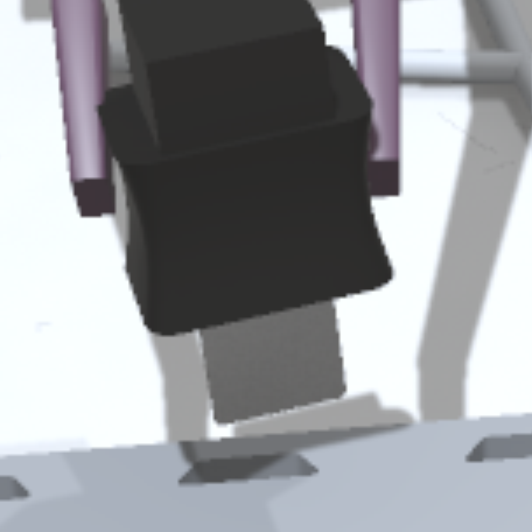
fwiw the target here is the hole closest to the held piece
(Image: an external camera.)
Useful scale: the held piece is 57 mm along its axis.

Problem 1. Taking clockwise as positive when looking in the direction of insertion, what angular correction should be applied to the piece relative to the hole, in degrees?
12°
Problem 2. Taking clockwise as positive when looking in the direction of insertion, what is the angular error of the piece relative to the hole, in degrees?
-12°
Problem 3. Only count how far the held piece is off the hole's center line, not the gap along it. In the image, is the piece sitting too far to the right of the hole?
Yes
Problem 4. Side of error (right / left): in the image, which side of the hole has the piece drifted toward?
Right
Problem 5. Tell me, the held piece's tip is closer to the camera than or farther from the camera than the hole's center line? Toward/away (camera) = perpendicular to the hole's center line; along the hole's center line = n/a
farther
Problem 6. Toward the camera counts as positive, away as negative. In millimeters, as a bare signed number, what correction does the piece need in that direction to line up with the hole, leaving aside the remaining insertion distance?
2
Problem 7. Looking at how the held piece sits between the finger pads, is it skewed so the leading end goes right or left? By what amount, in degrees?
3 degrees right
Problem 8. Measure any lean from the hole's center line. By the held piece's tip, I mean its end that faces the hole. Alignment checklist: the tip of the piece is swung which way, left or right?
right
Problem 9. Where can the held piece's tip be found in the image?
(278, 402)
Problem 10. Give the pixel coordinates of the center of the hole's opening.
(248, 468)
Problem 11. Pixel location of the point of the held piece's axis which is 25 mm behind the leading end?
(253, 239)
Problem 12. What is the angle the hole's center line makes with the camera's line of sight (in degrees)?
55
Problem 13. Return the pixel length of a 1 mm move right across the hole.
7.6
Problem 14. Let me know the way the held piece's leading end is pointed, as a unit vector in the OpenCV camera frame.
[0.10, 0.85, 0.52]
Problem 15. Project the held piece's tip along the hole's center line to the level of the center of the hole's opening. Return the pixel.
(283, 456)
